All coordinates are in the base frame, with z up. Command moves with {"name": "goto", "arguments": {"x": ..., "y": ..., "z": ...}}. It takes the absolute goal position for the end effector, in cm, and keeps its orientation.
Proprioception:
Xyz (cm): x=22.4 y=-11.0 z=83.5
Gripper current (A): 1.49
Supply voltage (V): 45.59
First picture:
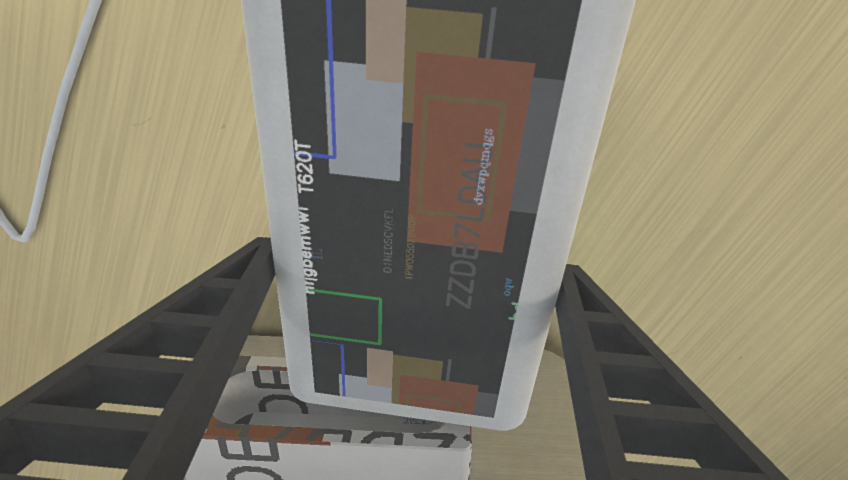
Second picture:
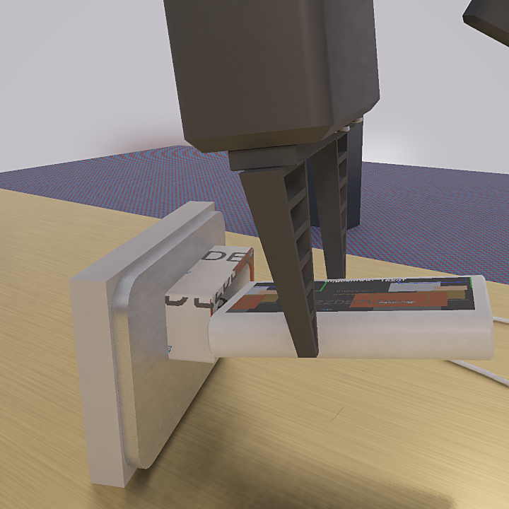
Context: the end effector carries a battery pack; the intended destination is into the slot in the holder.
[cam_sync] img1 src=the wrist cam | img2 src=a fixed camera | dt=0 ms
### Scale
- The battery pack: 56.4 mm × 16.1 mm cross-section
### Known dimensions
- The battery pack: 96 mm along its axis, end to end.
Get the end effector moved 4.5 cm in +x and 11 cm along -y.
{"name": "goto", "arguments": {"x": 26.9, "y": -22.0, "z": 83.5}}
